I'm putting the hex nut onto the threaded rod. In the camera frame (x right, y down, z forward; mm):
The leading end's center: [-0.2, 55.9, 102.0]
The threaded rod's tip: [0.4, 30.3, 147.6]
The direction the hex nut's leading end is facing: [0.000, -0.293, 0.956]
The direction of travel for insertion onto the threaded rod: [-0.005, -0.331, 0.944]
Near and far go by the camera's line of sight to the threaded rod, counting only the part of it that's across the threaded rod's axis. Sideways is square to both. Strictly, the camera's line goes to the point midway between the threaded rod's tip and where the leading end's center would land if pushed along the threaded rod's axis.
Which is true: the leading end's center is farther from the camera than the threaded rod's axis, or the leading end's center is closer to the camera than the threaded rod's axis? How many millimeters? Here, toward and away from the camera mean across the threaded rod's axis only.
Farther, 9.0 mm
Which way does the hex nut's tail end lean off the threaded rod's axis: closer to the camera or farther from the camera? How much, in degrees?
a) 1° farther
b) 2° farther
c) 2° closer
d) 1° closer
c
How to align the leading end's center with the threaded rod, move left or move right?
Right
